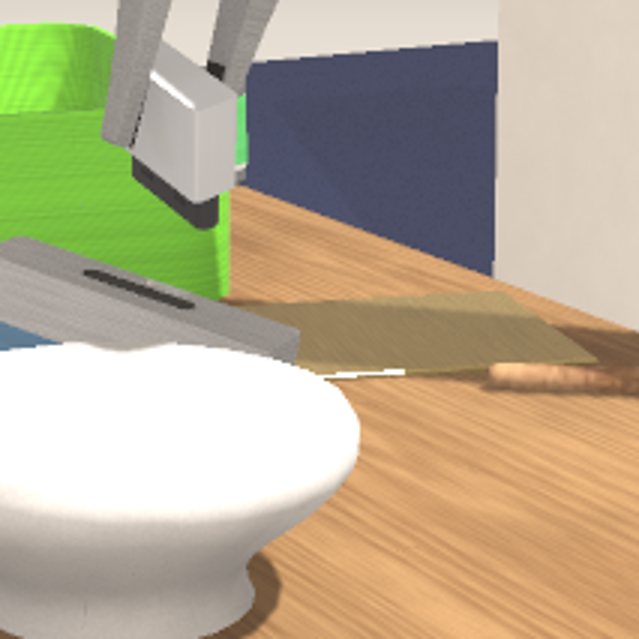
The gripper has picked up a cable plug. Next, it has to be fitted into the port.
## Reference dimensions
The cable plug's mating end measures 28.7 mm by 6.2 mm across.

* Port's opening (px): [138, 289]
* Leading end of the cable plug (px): [174, 198]
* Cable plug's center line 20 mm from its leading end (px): [174, 126]
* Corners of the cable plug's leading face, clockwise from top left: [127, 174], [148, 165], [223, 224], [201, 233]
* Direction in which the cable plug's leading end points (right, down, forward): [0.02, 0.82, 0.57]
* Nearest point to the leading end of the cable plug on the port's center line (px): [153, 201]
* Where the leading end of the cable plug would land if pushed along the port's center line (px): [158, 285]

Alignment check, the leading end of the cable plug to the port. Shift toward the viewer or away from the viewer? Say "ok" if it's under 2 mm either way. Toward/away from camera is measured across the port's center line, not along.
Toward

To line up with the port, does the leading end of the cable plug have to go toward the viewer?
Yes

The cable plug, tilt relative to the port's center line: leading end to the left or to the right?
Right

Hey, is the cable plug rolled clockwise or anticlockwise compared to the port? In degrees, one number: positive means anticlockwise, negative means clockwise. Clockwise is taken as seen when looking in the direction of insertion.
-24

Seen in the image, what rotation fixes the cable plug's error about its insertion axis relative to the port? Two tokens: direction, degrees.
anticlockwise 24

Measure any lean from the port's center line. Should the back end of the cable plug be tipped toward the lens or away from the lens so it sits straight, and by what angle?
Away from the lens, 19°

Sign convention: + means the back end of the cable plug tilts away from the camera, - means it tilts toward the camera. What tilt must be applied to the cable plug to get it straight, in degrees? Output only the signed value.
+19

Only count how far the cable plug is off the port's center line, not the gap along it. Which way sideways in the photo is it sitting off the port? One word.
right

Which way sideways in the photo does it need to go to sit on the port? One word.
left
